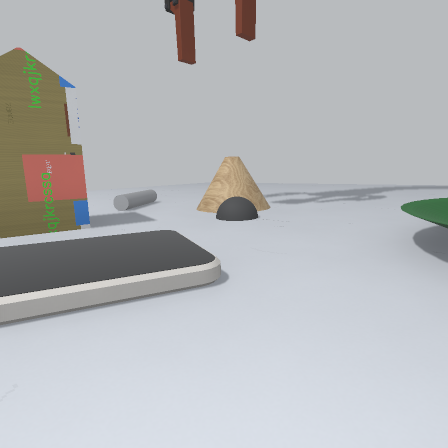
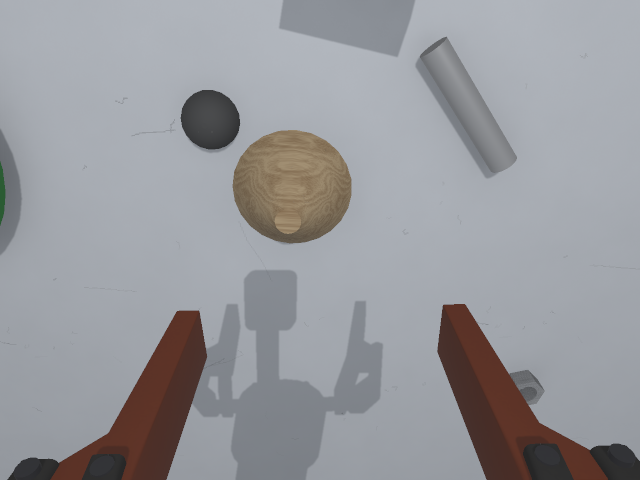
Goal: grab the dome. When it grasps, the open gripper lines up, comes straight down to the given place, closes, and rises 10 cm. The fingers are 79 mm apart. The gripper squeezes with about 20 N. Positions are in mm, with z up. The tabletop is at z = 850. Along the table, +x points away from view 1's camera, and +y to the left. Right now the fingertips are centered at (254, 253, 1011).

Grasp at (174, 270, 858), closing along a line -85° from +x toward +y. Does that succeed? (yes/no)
no
